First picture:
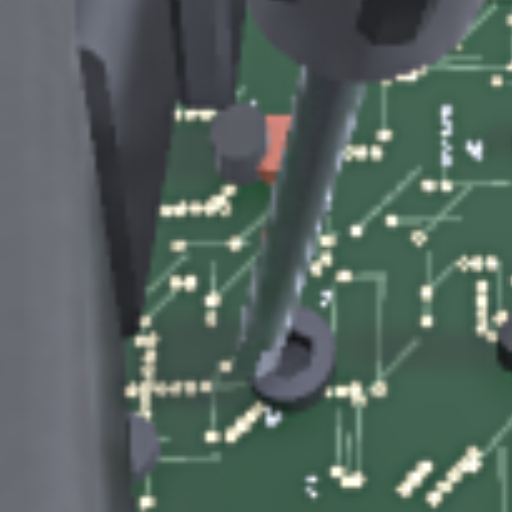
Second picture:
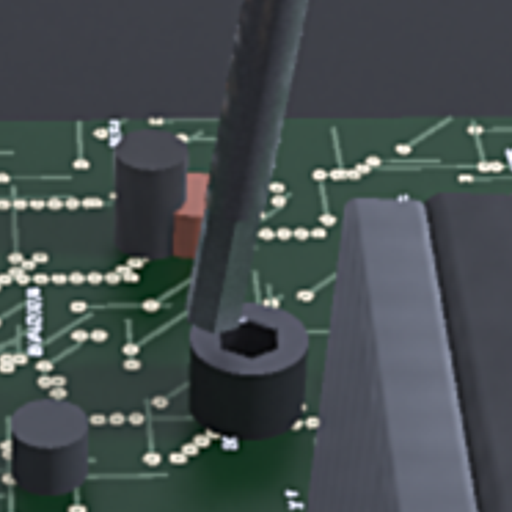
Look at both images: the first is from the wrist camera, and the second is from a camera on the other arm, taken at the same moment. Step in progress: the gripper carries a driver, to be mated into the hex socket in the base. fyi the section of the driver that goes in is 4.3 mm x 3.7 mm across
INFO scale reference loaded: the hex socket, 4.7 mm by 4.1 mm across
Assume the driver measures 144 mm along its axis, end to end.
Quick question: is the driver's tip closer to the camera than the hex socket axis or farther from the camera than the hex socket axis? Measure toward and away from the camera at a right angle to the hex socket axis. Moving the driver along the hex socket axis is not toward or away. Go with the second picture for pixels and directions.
closer
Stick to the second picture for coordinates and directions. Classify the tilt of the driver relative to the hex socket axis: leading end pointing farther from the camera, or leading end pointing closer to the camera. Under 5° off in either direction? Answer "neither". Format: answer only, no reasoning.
neither
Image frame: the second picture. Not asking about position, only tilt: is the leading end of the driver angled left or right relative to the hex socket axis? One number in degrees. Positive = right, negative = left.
-7
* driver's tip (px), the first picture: (256, 356)
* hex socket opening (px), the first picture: (289, 352)
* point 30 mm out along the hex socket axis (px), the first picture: (271, 260)
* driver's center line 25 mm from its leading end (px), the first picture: (278, 278)
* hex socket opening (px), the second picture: (249, 338)
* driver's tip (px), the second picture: (211, 319)
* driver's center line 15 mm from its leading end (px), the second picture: (246, 144)
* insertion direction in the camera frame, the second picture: [-0.07, 0.79, 0.61]
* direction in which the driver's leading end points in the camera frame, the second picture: [-0.20, 0.79, 0.59]
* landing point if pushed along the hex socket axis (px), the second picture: (210, 346)
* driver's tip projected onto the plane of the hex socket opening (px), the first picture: (258, 362)
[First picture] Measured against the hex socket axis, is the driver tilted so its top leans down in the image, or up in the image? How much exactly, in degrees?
1° up
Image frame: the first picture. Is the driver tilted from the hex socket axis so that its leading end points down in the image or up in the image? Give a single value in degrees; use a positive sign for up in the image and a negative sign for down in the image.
-1
